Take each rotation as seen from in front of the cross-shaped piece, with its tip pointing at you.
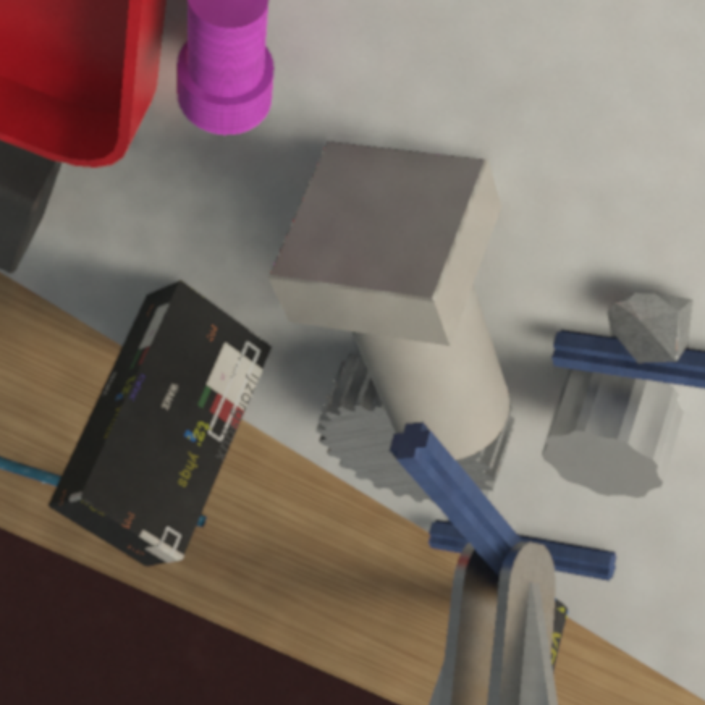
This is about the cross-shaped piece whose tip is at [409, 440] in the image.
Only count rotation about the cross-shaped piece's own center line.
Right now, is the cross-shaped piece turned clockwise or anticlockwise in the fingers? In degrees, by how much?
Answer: 6.4° anticlockwise
